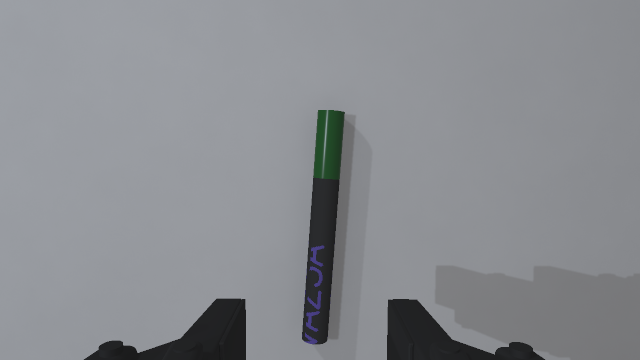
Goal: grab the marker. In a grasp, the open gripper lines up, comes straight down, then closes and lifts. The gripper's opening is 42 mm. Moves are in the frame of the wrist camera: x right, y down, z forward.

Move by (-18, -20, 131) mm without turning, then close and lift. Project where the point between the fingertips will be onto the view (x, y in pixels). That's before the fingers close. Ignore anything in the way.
(288, 220)

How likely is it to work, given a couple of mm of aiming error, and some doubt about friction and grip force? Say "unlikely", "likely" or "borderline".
unlikely

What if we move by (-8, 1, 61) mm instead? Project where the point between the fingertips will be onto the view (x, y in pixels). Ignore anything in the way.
(299, 285)

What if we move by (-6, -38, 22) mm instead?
(298, 201)
